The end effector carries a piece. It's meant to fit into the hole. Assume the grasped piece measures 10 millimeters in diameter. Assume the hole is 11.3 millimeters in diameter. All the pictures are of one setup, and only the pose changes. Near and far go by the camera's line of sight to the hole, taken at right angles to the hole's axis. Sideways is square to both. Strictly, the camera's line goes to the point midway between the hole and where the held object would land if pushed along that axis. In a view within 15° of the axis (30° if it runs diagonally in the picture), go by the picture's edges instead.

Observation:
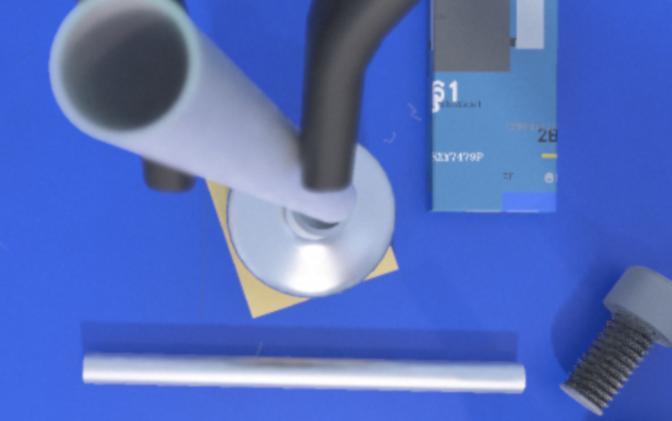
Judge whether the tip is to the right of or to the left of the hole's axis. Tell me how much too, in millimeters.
0 mm
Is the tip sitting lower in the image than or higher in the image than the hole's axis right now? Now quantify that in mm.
0 mm
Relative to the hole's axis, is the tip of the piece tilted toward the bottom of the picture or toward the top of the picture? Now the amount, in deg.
0.0 degrees

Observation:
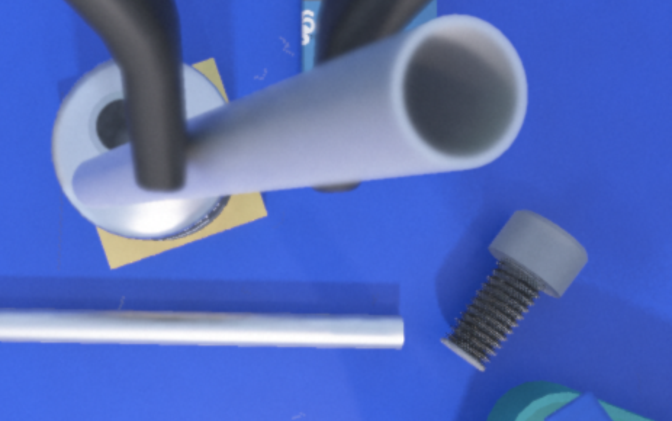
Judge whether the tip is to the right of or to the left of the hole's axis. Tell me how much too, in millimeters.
left, 4 mm
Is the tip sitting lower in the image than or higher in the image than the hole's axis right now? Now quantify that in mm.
lower, 12 mm
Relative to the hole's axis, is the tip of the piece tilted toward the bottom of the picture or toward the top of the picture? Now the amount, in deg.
up, 0.9 degrees

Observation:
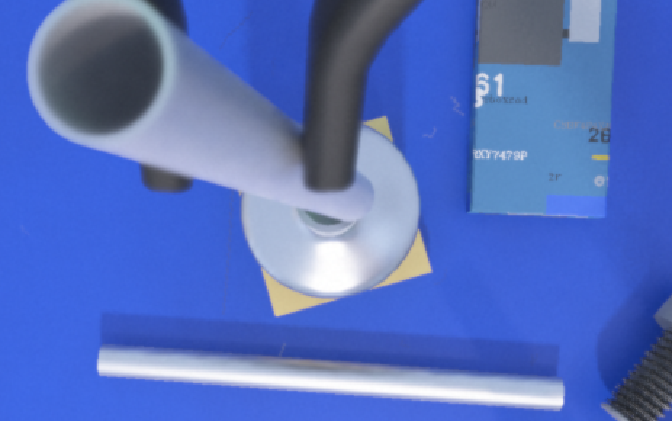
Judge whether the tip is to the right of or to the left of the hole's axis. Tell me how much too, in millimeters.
right, 4 mm
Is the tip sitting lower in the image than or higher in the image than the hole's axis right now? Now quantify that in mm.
0 mm
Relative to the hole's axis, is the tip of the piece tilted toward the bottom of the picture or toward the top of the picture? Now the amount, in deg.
up, 0.1 degrees

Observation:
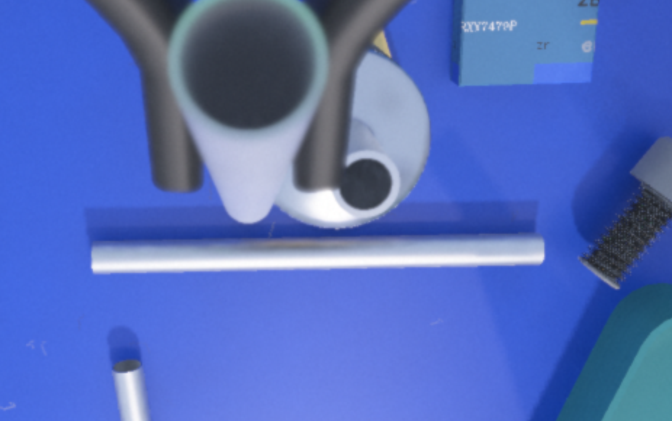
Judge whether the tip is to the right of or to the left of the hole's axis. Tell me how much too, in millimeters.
left, 23 mm
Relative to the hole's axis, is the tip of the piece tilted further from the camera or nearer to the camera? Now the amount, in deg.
further, 19.6 degrees

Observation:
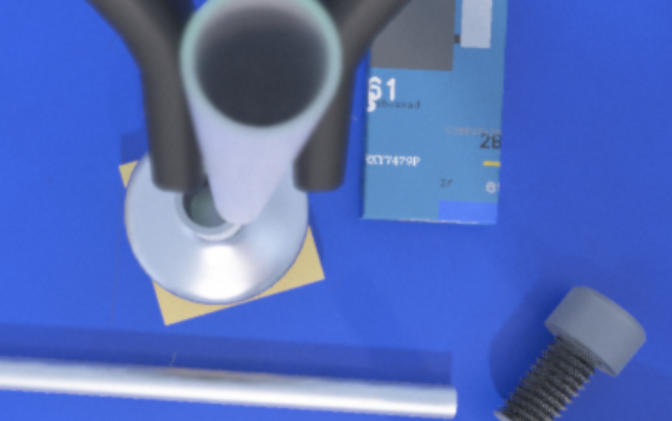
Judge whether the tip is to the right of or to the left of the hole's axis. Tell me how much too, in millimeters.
right, 6 mm
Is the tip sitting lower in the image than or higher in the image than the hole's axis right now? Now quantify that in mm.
0 mm
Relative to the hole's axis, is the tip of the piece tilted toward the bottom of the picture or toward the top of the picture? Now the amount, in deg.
up, 0.5 degrees

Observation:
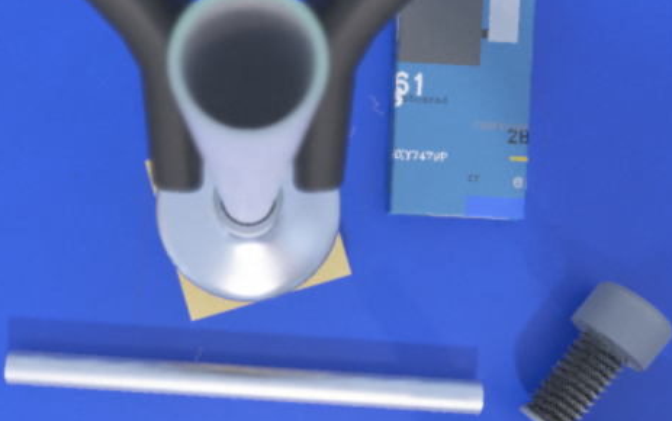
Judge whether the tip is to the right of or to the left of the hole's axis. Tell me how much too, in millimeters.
0 mm
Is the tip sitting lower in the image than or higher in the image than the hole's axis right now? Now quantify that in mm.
0 mm
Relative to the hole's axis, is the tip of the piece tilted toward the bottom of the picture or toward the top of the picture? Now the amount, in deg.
0.0 degrees

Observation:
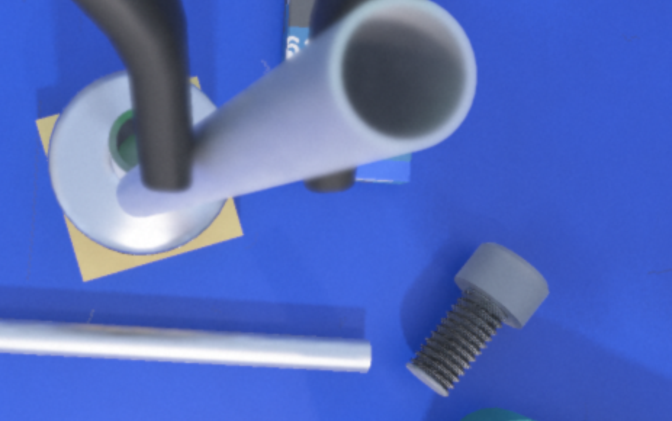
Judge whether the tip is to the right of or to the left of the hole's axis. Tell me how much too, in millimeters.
left, 1 mm
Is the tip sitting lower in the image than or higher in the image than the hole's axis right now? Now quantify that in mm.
lower, 11 mm
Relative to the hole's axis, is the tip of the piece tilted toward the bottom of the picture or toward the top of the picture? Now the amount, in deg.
up, 0.5 degrees

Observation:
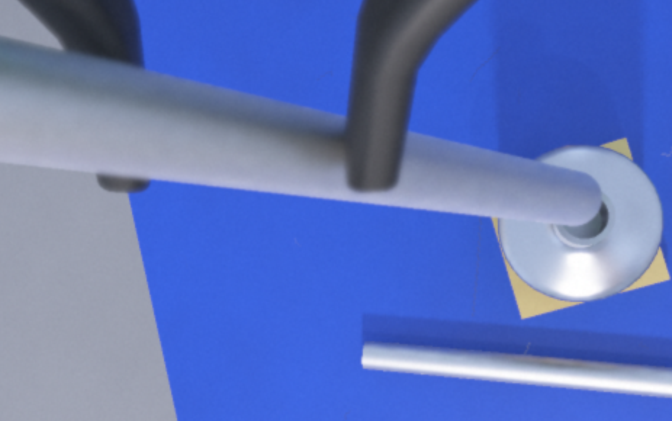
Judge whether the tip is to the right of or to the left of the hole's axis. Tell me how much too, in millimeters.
left, 5 mm
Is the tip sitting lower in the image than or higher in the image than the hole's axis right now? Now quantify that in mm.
0 mm
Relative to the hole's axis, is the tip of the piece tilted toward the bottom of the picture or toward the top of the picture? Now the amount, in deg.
down, 0.5 degrees
